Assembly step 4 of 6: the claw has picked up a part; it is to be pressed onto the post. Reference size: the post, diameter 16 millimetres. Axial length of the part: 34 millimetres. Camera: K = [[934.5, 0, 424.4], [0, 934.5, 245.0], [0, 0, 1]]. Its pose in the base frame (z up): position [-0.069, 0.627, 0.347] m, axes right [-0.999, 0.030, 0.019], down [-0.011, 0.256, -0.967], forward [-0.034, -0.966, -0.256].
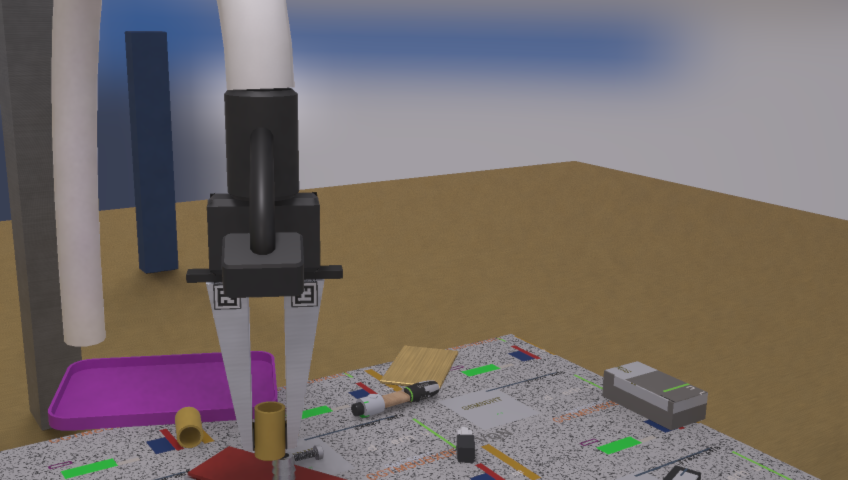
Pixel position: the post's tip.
(283, 455)
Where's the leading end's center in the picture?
(270, 454)
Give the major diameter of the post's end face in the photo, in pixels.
19 px
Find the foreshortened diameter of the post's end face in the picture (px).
9 px
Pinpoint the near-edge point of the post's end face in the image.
(283, 459)
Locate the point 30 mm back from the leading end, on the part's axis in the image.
(269, 412)
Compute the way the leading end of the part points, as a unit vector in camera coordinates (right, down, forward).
[-0.04, 0.97, 0.23]
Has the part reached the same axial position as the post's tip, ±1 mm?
Yes
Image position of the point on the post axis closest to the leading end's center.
(283, 454)
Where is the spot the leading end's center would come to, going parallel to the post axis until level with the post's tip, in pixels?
(270, 454)
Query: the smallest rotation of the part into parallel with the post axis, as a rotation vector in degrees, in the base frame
[-2, 1, 0]
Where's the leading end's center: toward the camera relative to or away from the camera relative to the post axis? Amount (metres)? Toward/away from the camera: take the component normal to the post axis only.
Away, 0.0019 m
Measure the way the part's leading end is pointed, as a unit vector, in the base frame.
[0.02, 0.03, -1.00]
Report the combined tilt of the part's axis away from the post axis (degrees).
2°
